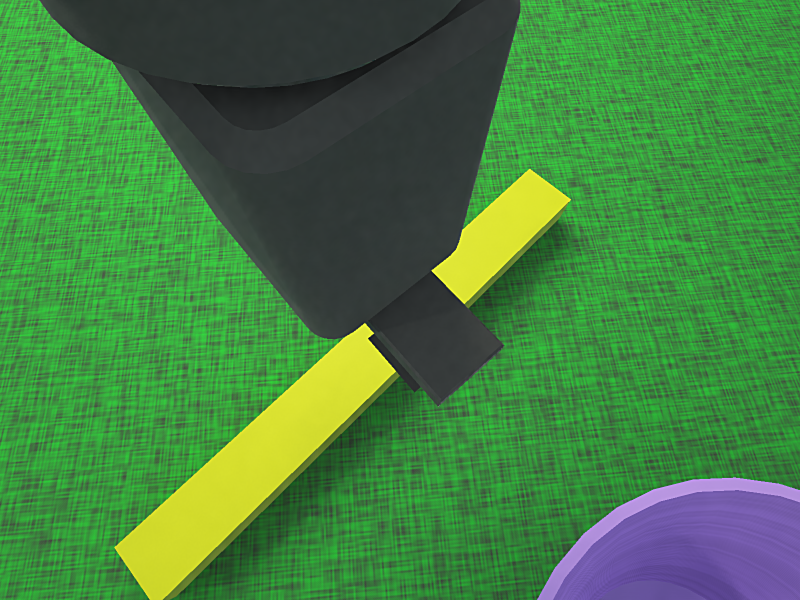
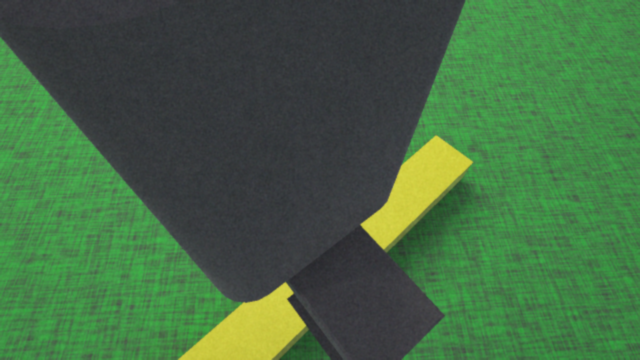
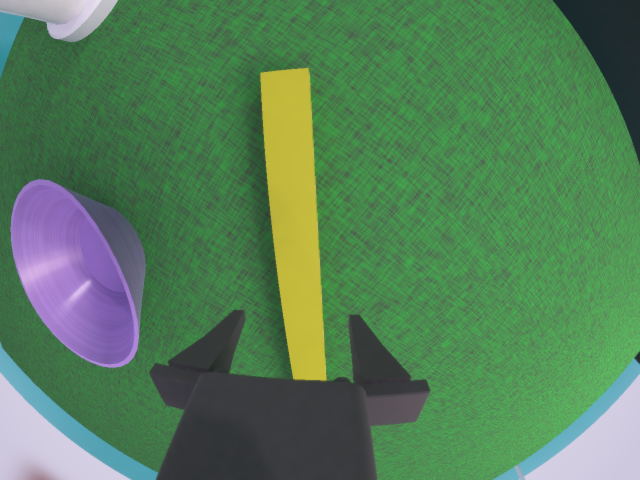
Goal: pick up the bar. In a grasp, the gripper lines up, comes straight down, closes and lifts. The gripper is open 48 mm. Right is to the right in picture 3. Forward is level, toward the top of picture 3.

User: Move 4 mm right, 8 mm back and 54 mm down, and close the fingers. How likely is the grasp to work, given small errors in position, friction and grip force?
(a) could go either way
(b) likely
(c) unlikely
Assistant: a

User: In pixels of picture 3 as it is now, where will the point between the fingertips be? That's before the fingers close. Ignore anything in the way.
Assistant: [310, 278]

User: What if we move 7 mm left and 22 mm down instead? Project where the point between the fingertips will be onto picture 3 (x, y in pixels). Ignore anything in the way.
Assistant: [285, 293]

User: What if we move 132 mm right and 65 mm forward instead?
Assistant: [561, 190]

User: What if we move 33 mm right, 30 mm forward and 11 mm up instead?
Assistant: [379, 271]

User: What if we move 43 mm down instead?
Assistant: [302, 275]

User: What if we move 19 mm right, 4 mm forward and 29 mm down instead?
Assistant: [335, 279]

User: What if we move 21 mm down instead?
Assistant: [299, 294]

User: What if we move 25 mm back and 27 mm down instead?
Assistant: [301, 325]

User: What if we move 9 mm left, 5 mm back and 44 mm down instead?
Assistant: [288, 280]
